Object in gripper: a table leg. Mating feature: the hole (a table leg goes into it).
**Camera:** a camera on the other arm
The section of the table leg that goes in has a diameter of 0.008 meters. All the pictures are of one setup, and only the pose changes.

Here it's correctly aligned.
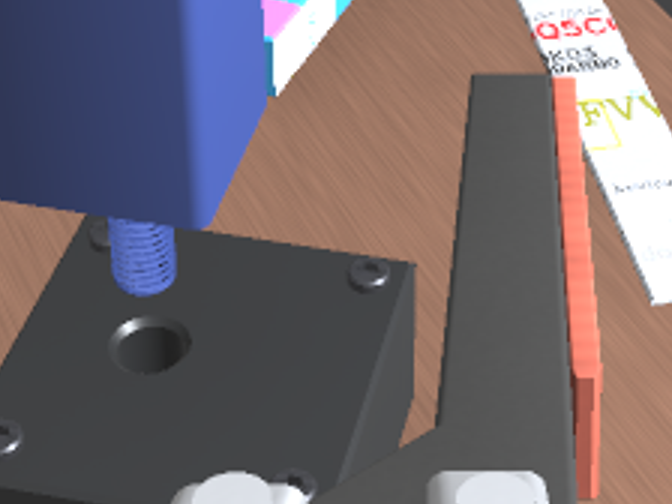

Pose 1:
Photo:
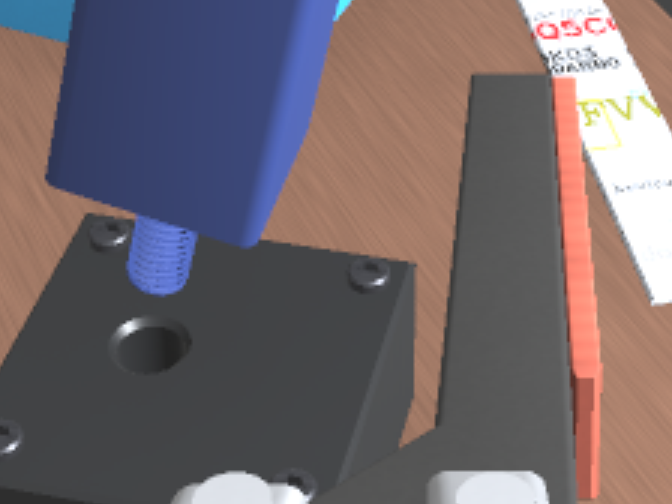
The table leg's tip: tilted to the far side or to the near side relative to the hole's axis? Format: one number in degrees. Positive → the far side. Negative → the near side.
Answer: +3
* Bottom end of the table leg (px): (156, 275)
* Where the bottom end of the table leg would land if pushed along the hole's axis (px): (160, 333)

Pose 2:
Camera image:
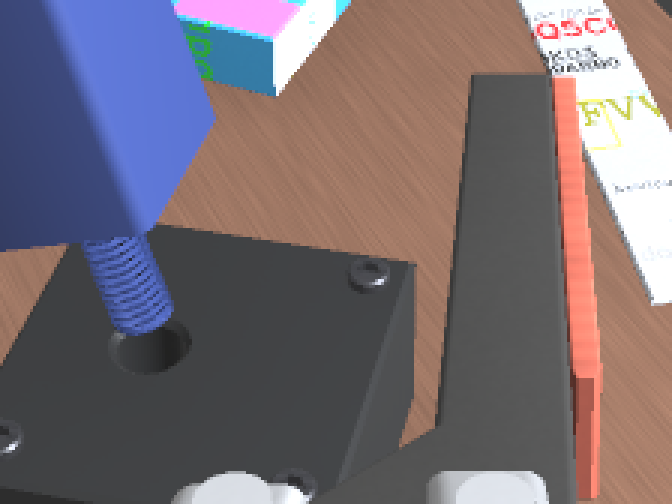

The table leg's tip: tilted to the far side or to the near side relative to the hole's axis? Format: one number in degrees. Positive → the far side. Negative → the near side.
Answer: -11
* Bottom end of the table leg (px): (144, 317)
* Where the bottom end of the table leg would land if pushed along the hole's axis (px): (147, 352)
